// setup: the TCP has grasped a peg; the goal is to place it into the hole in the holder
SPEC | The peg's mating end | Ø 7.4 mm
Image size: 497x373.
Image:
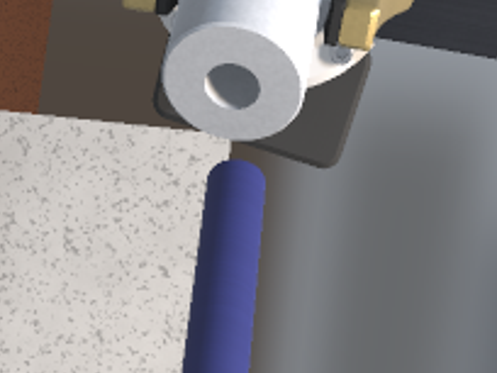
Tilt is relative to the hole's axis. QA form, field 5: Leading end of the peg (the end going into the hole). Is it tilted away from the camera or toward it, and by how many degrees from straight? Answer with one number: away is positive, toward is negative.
4°

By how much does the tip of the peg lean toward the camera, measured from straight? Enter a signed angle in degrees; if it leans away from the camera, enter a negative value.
-4°

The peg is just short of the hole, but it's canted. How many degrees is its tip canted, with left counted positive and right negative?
+4°

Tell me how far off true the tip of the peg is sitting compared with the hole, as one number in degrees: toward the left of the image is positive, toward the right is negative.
4°

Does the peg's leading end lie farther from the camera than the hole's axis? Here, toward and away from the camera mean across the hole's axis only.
No

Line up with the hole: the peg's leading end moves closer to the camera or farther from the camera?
Farther
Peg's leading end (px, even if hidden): (236, 176)
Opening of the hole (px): (232, 87)
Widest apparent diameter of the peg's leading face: 42 px
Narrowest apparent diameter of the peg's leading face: 32 px
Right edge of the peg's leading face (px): (257, 180)
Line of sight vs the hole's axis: 42 degrees
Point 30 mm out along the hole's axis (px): (194, 259)

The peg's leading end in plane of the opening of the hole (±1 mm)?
No
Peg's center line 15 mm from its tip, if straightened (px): (217, 271)
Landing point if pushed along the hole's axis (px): (257, 74)
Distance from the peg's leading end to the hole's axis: 4 mm
